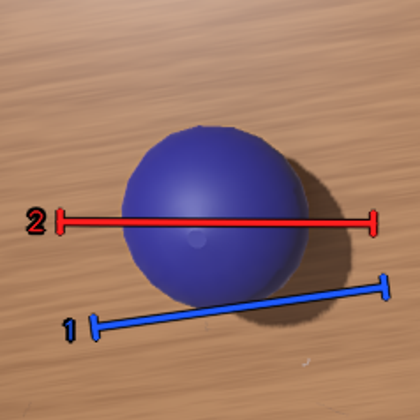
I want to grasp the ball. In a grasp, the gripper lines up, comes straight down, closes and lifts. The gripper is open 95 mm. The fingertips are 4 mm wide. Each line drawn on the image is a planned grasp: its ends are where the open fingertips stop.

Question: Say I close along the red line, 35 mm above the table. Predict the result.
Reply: It's held firmly, and lifts cleanly.
